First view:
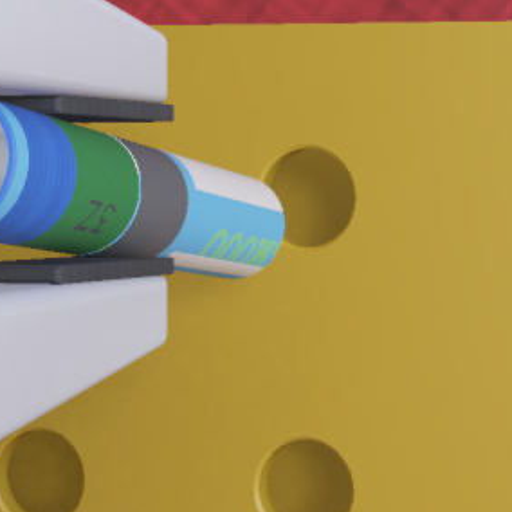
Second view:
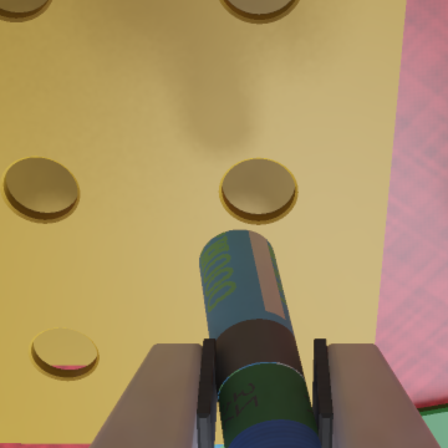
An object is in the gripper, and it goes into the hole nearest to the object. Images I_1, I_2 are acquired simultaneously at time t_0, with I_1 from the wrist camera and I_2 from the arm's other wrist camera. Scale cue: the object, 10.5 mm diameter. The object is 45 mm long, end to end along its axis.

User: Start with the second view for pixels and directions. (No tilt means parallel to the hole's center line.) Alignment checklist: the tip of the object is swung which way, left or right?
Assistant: left
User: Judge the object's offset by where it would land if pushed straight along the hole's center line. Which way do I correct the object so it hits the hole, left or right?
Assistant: right
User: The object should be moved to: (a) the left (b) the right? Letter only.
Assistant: b
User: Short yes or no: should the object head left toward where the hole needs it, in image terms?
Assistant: No
